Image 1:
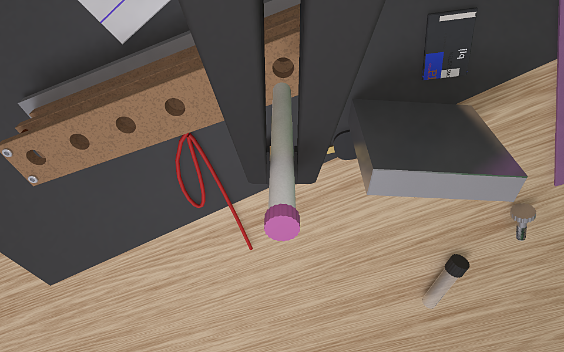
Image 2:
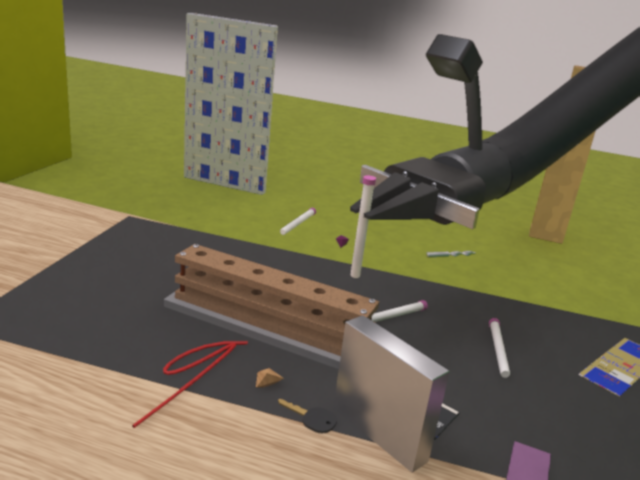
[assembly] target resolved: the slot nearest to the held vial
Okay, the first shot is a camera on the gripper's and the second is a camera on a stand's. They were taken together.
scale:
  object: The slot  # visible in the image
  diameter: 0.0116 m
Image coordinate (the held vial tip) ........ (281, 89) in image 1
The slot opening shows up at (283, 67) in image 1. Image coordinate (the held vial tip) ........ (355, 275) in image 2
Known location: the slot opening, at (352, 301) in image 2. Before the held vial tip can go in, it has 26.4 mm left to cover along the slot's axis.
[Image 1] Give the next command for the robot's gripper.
It's lined up and straight, so push it straight in.

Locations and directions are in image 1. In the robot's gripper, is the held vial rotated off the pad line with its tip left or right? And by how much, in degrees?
left, 0.1°
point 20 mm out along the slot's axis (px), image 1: (283, 83)
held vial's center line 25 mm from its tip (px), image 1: (281, 115)
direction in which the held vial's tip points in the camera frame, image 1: [0.00, -0.61, 0.79]
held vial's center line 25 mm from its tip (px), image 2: (358, 251)
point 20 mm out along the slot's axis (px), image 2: (355, 282)
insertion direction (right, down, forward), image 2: [-0.11, 0.90, 0.41]
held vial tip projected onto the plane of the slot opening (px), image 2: (351, 301)
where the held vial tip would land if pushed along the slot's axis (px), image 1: (281, 68)
